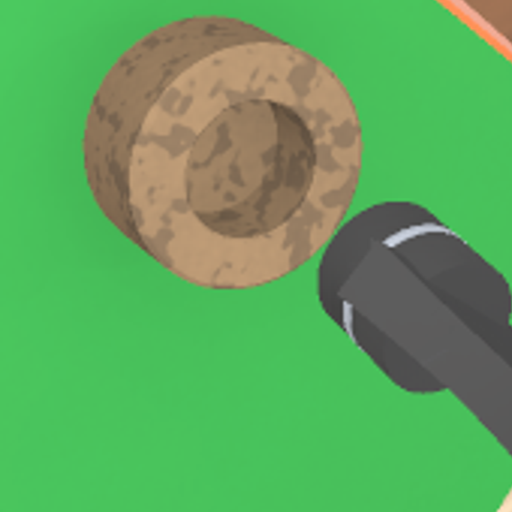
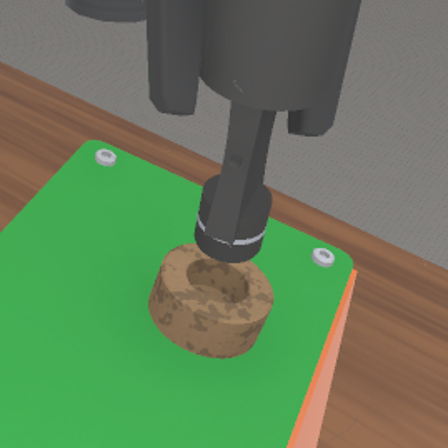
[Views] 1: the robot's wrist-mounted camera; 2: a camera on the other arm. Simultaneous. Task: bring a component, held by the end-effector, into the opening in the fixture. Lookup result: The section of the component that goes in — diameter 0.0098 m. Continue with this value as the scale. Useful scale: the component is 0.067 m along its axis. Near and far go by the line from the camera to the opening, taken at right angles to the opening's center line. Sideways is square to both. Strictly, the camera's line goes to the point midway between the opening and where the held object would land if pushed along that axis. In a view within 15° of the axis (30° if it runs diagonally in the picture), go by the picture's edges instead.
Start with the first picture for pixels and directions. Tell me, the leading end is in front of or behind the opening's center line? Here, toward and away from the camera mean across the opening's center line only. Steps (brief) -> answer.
The first picture: leading end at [377, 262], opening at [253, 171]
The second picture: leading end at [227, 241], opening at [218, 279]
Let g be the gap along the axis, d the offset away from the first picture's camera, and s the offset downward in the first picture
s ≈ 0.5 mm
In the first picture it looks 10.1 mm out along the axis: 0.56 g + 0.83 d = 10.1
In the second picture it looks 5.7 mm out along the axis: 0.79 g - 0.61 d + 0.05 s = 5.7
Solving: g = 10.9 mm, d = 4.8 mm
Answer: behind
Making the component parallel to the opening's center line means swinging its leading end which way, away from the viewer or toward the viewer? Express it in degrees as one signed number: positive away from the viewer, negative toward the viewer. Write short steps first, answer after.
Leading end at [377, 262]
10 mm back along its center line: [459, 339]
If it were straight, that would be at [461, 317]
The difference has a component of 11.7 px away from the viewer
At about 11.51 px/mm, that's 11.7 / 11.51 = 1.0 mm
Its rear end leans asin(1.0 / 10) = 6° that way, so its leading end points toward the viewer
Answer: 6
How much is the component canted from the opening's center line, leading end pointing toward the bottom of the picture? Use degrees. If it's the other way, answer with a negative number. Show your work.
Leading end at [377, 262]
10 mm back along its center line: [459, 339]
If it were straight, that would be at [461, 317]
The difference has a component of 19.2 px toward the bottom of the picture
At about 15.72 px/mm, that's 19.2 / 15.72 = 1.2 mm
Its rear end leans asin(1.2 / 10) = 7° that way, so its leading end points toward the top of the picture
Answer: -7
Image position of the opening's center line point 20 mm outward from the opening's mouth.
[408, 272]
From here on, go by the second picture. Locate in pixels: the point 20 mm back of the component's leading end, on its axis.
[251, 130]
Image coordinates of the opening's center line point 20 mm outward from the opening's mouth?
[260, 178]
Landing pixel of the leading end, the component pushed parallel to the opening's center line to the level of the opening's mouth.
[204, 295]
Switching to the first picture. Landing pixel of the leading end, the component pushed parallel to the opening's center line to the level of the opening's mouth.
[297, 209]
